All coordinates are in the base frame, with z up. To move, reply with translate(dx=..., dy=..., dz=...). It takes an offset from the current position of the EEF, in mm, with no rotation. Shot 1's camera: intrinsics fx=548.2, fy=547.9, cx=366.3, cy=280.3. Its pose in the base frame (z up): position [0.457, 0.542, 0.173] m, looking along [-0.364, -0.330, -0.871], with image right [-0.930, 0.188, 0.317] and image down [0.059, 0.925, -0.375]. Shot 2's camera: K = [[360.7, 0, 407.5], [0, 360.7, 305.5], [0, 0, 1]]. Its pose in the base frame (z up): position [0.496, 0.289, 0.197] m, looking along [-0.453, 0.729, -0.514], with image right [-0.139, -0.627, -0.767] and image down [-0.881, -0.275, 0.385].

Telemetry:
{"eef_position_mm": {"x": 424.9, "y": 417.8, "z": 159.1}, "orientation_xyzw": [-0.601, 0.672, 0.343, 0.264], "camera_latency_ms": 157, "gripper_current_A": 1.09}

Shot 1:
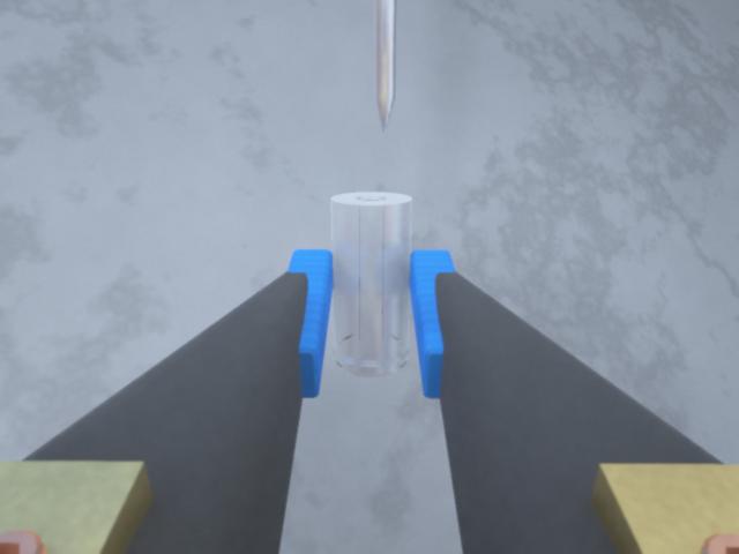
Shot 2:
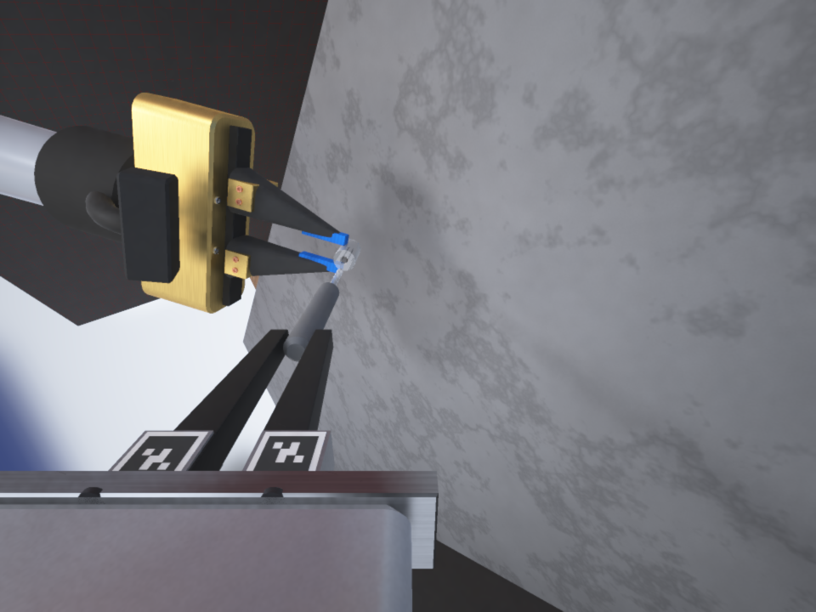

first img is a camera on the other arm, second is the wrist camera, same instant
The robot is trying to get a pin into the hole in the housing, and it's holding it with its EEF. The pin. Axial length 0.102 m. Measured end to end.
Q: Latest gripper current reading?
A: 1.09 A

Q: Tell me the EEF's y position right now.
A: 417.8 mm

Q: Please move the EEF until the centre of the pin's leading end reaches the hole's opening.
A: translate(dx=1.4, dy=8.4, dz=-7.3)
